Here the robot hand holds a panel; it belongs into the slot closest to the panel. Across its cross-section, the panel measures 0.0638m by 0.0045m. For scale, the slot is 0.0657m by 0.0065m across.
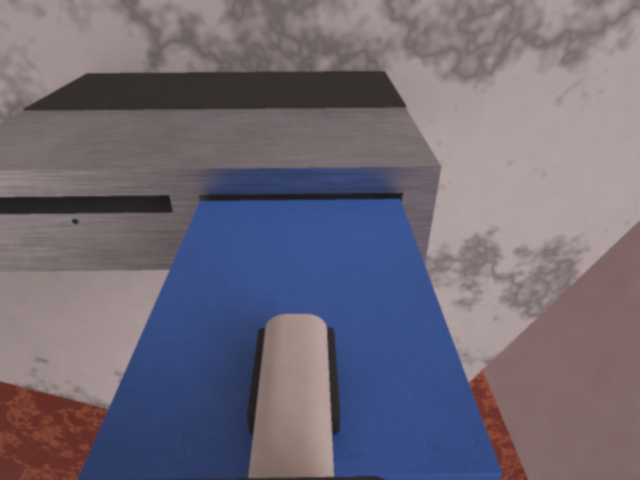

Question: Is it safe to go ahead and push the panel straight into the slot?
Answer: Yes. It's lined up and straight, so push it straight in.
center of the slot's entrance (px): (301, 202)
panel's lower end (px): (300, 206)
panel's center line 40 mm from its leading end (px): (297, 285)
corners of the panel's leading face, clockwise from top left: (199, 200), (400, 198), (398, 211), (202, 213)
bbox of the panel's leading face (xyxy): [199, 198, 400, 213]
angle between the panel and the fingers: 0°
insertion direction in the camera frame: [-0.02, -0.56, 0.83]
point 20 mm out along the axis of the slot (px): (300, 236)
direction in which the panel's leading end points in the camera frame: [-0.02, -0.55, 0.83]
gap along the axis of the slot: 2 mm
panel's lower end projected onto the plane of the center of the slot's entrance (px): (300, 202)
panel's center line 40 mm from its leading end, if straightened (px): (298, 286)
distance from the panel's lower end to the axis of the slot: 0 mm
